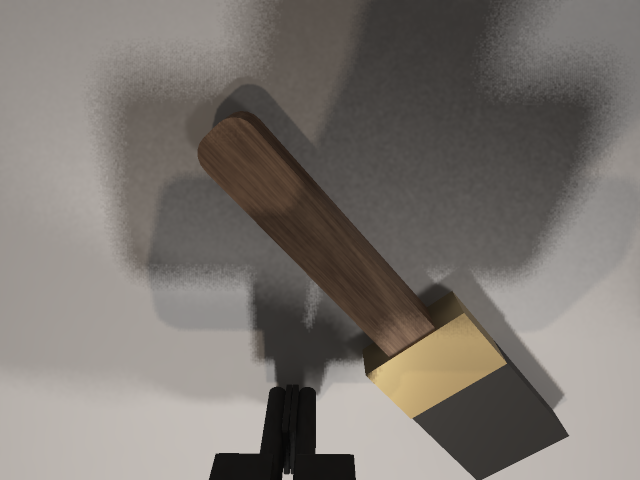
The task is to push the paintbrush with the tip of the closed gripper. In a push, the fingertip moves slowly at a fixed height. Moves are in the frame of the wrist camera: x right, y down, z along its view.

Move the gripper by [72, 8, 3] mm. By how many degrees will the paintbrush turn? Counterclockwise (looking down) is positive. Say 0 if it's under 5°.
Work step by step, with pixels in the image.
The push goes from [293, 404] to [487, 423].
In the image, it goes mostly right.
The center of mass is at [414, 337].
The push's line passes below the center of mass.
Pushing right, below the center of mass, turns it counterclockwise.
Answer: 17
